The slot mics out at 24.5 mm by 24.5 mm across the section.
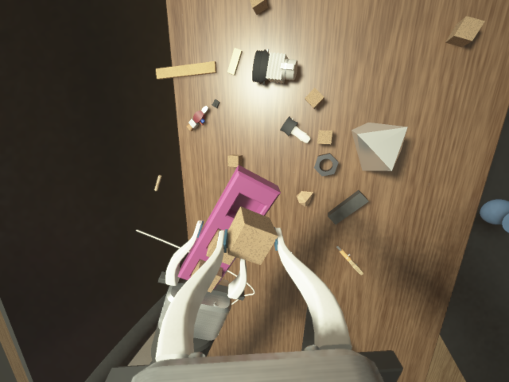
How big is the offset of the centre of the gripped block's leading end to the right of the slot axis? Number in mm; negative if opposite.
+2
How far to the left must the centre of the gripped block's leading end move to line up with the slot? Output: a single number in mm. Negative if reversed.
+2
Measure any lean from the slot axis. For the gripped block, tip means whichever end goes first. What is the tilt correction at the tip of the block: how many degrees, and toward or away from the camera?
4° toward the camera
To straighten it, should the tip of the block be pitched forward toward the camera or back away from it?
The tip should be pitched forward toward the camera.
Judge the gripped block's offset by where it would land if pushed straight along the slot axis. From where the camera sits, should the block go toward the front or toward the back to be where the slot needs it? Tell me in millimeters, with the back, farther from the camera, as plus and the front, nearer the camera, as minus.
+6 mm
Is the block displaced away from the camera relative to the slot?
No
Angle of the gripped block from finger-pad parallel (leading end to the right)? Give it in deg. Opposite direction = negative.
-7
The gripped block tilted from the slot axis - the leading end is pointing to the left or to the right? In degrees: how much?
7° left
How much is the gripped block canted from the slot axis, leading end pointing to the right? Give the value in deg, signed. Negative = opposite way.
-7
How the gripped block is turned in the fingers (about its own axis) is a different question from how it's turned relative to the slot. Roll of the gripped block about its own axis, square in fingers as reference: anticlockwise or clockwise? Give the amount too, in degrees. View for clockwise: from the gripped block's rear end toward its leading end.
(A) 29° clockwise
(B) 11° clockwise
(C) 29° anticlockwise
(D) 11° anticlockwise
A
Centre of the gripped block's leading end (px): (248,225)
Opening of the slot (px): (245,211)
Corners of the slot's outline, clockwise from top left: (240,193), (265,206), (251,227), (226,216)
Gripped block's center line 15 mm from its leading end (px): (251,237)
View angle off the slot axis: 31°
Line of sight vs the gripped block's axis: 32°
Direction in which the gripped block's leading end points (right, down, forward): [-0.16, -0.36, 0.92]
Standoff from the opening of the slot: 30 mm
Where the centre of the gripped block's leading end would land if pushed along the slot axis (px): (247,205)
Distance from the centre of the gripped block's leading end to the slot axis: 6 mm
